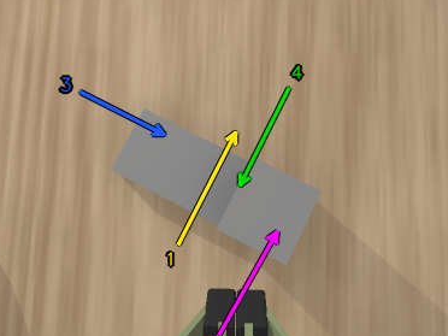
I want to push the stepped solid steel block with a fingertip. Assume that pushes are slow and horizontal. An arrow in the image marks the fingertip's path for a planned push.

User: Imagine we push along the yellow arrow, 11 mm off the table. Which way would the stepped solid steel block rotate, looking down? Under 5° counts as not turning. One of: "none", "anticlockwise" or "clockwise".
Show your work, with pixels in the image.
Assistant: The push goes from [178, 244] to [235, 132].
In the image, it goes mostly up.
The center of mass is at [235, 194].
The push's line passes left of the center of mass.
Pushing up, left of the center of mass, turns it clockwise.
Answer: clockwise
